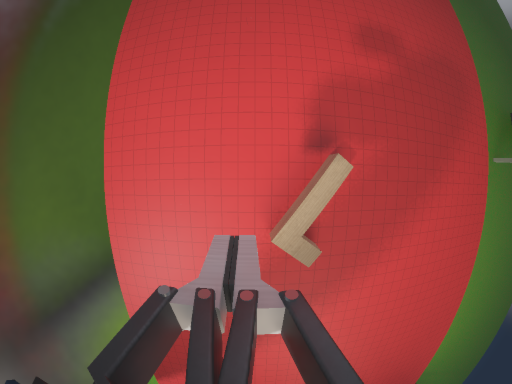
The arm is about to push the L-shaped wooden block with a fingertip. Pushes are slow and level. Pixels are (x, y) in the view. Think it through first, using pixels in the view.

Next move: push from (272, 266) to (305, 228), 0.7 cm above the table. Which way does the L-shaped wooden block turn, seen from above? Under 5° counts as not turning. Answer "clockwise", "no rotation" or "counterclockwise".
Center of mass: (309, 212)
Looking along the push, its line passes 1.1 cm right of the center of mass.
Pushing on the right turns it counterclockwise.
Answer: counterclockwise
